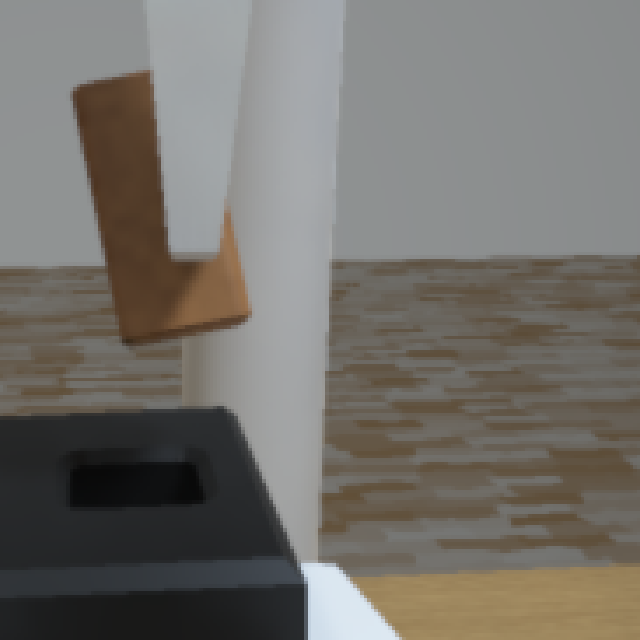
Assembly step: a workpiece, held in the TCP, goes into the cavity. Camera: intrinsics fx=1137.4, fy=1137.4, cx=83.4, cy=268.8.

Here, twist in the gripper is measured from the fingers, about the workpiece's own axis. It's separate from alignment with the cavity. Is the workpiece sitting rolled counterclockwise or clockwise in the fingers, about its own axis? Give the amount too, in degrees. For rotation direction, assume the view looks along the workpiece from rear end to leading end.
Counterclockwise, 3.9 degrees
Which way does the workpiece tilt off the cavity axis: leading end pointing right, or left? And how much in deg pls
Right, 9.7 degrees
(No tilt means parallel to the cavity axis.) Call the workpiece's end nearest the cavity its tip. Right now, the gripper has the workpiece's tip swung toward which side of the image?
Right
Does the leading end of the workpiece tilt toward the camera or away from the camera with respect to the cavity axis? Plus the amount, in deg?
Toward, 18.2 degrees
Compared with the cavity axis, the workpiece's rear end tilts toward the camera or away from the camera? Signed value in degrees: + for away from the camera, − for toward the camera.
+18.2
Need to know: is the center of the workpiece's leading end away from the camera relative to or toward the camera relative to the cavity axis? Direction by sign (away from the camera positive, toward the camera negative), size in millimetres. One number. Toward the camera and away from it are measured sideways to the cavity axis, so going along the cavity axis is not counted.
+3
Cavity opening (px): [134, 475]
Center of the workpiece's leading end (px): [185, 334]
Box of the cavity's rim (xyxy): [67, 448, 208, 505]
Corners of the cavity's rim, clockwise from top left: [68, 454], [194, 448], [208, 498], [67, 505]
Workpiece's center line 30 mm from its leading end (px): [137, 104]
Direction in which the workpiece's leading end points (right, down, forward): [0.20, 0.97, -0.12]
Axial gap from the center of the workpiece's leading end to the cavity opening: 17 mm
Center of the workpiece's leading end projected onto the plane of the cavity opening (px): [189, 464]
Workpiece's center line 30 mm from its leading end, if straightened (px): [178, 91]
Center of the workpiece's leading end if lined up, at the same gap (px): [129, 342]
